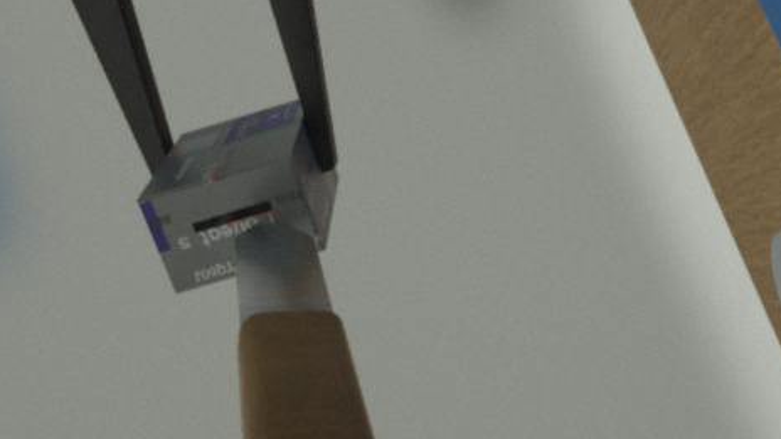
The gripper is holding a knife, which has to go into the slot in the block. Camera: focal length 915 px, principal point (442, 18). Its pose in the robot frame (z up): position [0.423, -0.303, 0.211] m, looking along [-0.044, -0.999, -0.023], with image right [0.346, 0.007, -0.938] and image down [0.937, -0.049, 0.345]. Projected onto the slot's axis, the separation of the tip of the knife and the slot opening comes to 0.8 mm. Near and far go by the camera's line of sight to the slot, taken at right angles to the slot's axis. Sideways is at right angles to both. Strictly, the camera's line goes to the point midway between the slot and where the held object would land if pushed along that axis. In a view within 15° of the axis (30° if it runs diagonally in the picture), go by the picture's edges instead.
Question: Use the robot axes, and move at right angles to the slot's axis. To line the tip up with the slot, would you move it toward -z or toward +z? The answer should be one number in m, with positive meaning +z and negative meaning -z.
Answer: 0.008

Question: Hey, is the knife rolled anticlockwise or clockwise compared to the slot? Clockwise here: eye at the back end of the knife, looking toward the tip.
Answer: clockwise

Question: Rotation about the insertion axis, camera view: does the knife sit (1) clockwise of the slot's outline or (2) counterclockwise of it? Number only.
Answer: 1

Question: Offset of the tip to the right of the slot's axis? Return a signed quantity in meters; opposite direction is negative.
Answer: 0.009

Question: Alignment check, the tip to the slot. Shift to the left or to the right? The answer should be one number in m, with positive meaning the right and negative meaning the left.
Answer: -0.009

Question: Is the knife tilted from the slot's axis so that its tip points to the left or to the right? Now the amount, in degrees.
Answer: 11° left

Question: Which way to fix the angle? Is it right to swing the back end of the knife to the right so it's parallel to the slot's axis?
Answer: no

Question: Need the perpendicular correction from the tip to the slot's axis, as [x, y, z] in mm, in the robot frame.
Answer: [-4.2, 0.6, 7.7]

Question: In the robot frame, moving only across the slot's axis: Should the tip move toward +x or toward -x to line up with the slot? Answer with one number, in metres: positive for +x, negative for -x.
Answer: -0.004

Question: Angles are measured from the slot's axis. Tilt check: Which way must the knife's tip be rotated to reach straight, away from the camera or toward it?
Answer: The tip must be rotated 5° toward the camera.

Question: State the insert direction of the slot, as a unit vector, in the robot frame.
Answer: [-0.27, -0.96, -0.07]
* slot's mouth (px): (232, 217)
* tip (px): (271, 223)
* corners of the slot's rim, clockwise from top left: (191, 223), (269, 200), (273, 210), (195, 233)
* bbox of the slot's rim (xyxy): [191, 200, 273, 233]
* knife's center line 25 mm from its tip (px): (280, 278)
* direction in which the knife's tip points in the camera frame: [-0.25, -0.21, 0.95]
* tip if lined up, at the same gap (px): (231, 218)
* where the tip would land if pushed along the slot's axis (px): (272, 222)
